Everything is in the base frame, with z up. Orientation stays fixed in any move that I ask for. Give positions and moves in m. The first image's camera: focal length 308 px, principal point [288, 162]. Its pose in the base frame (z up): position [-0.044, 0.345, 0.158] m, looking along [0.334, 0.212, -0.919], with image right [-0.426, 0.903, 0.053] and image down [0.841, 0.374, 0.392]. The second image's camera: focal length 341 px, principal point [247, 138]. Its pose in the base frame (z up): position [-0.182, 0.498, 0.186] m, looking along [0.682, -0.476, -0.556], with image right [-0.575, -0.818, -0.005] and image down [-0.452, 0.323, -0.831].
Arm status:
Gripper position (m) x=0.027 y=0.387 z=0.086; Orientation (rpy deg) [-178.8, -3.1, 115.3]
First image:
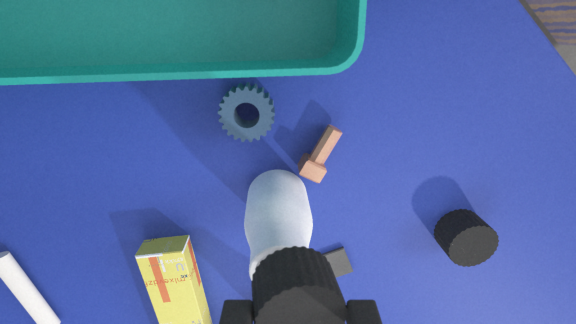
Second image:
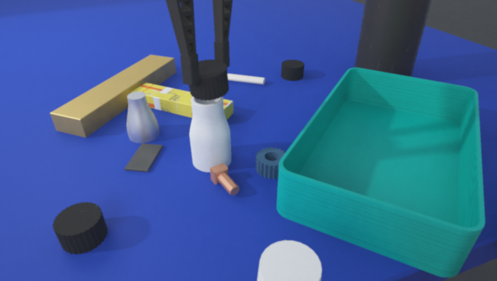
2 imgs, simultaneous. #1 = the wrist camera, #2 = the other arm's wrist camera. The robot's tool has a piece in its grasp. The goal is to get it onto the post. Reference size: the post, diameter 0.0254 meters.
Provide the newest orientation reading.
[-178.8, -3.1, 115.3]

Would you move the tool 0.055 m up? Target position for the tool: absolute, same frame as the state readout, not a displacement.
x=0.027 y=0.387 z=0.141

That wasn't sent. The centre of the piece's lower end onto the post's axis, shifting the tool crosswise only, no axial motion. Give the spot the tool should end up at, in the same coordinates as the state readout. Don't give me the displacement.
x=0.034 y=0.386 z=0.086
